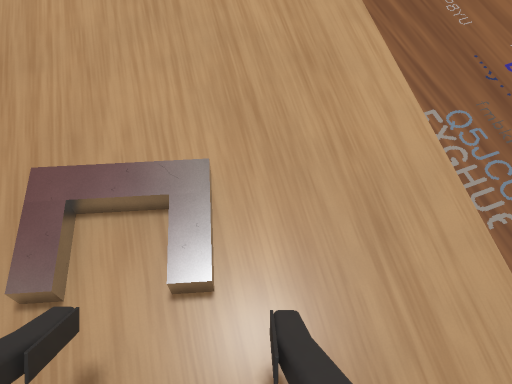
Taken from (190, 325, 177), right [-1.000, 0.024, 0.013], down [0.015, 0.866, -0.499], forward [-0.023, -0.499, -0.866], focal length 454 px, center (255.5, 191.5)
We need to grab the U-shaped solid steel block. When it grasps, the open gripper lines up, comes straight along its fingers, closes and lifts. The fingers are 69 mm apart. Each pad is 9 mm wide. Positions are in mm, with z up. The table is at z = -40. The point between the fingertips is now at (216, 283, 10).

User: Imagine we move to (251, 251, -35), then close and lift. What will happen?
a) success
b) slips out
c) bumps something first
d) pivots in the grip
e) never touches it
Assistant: c

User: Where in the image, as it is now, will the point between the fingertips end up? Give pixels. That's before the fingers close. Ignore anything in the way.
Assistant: (119, 280)

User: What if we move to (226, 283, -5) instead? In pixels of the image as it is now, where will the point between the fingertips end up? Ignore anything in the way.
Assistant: (155, 331)

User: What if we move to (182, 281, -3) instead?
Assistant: (267, 323)

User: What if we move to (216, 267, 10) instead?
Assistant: (178, 279)

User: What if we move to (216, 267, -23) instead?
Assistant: (187, 305)

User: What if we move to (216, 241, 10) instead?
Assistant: (181, 217)

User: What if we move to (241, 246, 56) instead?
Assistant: (81, 169)

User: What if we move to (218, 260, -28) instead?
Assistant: (187, 291)
